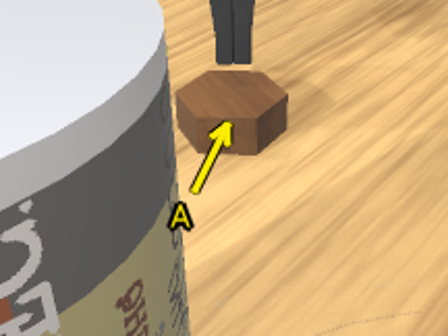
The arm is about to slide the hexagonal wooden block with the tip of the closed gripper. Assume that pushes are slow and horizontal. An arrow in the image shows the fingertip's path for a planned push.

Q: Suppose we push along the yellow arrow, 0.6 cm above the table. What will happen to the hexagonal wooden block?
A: It slides along with almost no turn.
